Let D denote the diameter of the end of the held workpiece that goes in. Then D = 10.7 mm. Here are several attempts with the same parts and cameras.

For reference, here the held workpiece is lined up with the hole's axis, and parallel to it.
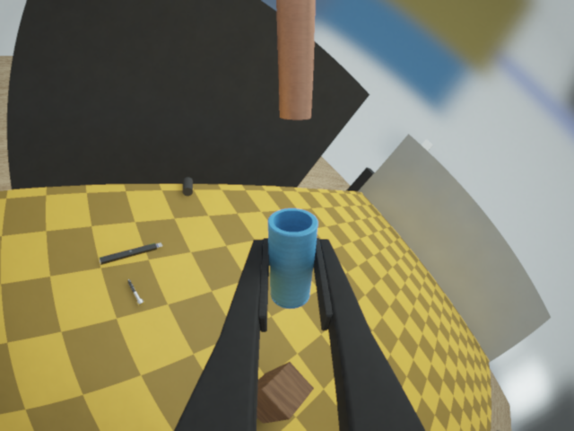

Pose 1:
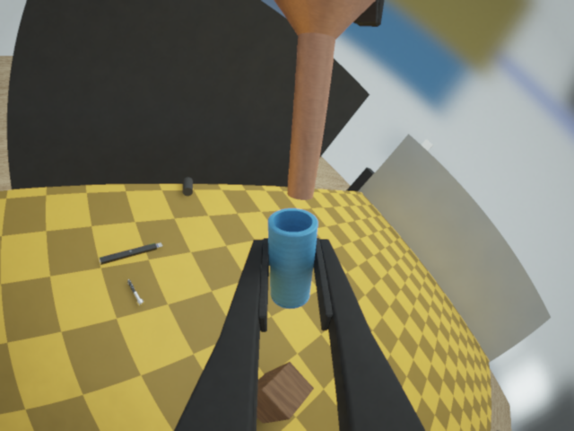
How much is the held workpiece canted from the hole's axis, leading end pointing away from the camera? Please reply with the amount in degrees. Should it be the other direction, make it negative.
-5

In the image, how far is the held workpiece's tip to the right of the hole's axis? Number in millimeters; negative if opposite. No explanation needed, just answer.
2
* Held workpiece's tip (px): [300, 194]
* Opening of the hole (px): [292, 220]
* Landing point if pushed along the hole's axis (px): [299, 216]
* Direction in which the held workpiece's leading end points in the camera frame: [-0.08, 0.87, 0.49]

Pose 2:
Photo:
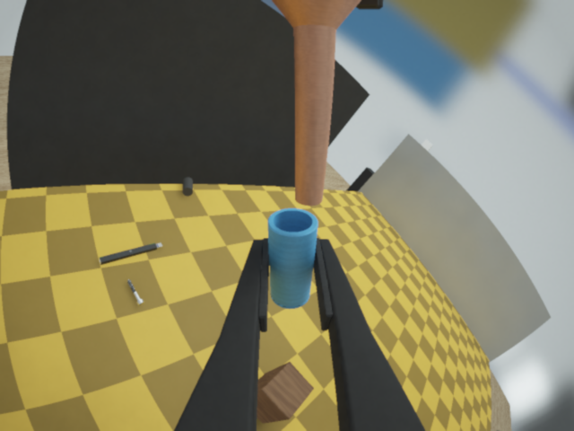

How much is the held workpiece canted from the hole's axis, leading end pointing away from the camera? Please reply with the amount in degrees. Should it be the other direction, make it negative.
0

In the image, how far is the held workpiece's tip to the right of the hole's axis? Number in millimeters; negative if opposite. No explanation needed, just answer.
5
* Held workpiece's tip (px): [308, 199]
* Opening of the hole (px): [292, 220]
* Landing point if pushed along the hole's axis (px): [307, 223]
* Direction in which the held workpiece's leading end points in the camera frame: [0.00, 0.83, 0.56]

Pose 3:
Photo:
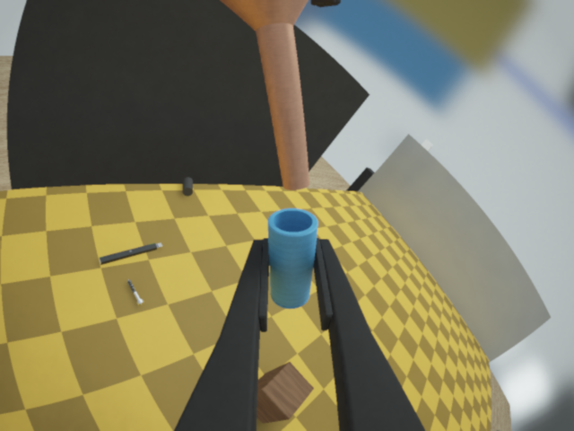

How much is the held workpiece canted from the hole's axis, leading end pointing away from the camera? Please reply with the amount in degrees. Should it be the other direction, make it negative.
-4

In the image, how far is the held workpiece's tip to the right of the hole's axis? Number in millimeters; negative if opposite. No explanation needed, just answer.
1
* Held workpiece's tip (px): [296, 185]
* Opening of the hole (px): [292, 220]
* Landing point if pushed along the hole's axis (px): [295, 214]
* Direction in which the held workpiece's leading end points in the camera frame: [0.14, 0.86, 0.49]
